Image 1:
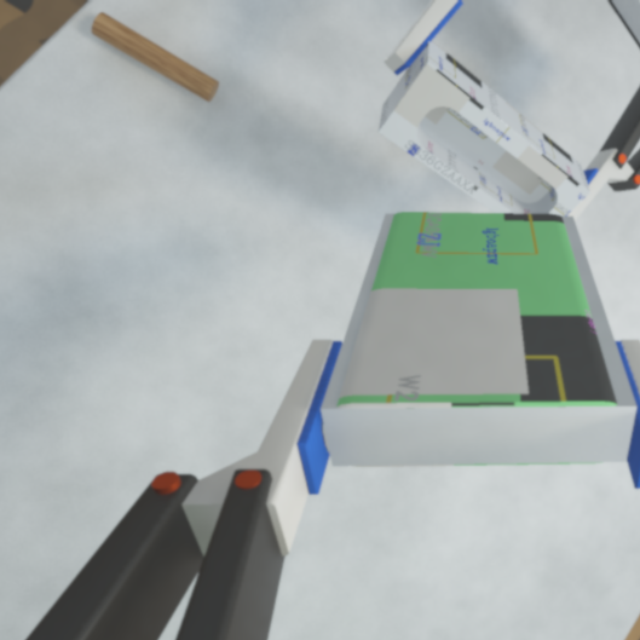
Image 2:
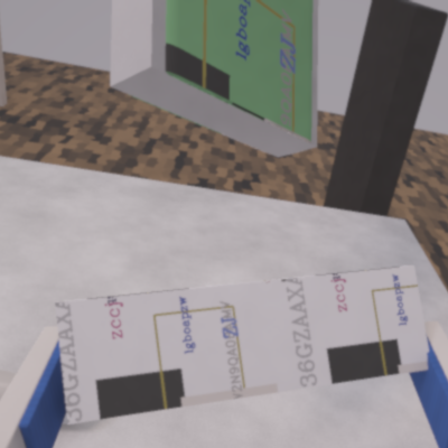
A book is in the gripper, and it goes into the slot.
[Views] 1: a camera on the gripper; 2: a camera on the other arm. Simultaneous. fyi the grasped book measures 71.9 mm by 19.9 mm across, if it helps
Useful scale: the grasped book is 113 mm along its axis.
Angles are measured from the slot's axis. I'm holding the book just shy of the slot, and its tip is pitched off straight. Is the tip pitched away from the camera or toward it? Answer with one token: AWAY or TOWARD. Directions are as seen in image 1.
AWAY
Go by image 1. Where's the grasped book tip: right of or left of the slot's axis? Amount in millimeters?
Left, 8.1 mm
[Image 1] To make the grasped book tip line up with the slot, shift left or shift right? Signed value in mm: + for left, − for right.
-8.1
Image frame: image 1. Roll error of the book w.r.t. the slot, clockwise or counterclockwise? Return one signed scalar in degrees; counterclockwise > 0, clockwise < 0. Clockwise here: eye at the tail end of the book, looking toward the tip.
38
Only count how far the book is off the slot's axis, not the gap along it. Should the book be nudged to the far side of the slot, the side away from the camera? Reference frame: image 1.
Yes
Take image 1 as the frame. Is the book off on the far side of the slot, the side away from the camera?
No
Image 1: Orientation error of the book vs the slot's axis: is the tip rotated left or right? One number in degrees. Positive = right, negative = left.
2
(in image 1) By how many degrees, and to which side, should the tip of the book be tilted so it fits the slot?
2° to the left
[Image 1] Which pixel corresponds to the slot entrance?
[491, 168]
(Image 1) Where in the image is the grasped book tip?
[479, 236]
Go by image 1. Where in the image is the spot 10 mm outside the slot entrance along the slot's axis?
[492, 179]
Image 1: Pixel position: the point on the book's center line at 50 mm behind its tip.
[479, 301]
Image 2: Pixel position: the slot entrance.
[233, 296]
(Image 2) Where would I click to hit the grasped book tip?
[228, 121]
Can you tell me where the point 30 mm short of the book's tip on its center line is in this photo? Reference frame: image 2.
[229, 26]
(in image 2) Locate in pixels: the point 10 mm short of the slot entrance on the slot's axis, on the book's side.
[228, 263]
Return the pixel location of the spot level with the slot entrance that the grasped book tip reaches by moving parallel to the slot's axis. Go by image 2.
[253, 296]
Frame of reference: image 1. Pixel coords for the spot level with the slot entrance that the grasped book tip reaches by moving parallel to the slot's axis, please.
[473, 167]
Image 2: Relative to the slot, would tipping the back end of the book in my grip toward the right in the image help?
No
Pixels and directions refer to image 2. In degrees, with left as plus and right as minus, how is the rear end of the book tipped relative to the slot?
-9°
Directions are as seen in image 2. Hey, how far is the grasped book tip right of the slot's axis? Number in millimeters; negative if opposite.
5.9
